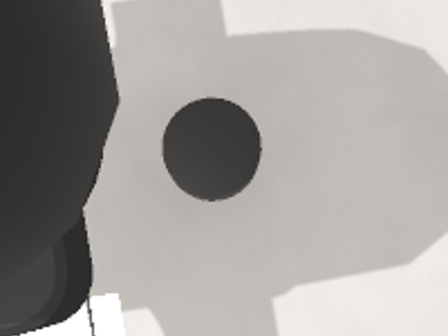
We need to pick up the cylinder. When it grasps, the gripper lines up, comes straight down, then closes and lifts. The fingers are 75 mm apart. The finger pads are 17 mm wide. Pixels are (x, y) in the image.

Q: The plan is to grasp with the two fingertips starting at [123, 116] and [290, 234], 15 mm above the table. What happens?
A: It's held firmly, and lifts cleanly.
